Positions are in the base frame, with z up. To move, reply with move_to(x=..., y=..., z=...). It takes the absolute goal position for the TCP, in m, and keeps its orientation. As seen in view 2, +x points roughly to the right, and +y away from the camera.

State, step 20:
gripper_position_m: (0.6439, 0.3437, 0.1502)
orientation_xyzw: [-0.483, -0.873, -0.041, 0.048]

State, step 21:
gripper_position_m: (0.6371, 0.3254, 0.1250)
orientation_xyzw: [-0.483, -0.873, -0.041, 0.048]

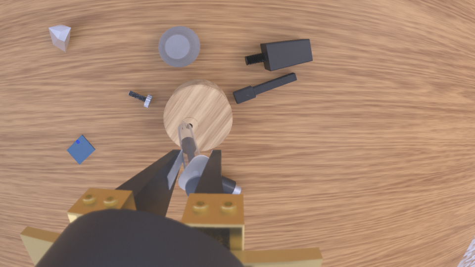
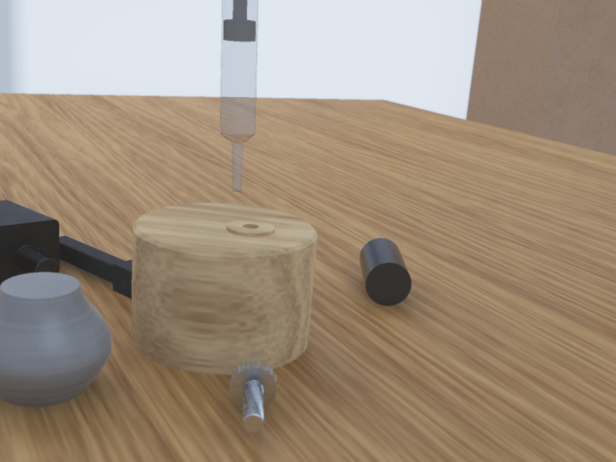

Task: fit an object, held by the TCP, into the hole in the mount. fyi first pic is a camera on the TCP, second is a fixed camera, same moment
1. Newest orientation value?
[-0.483, -0.873, -0.041, 0.048]

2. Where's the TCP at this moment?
(0.6371, 0.3254, 0.1250)

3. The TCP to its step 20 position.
move_to(x=0.6439, y=0.3437, z=0.1502)

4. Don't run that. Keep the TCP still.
move_to(x=0.6371, y=0.3254, z=0.1250)
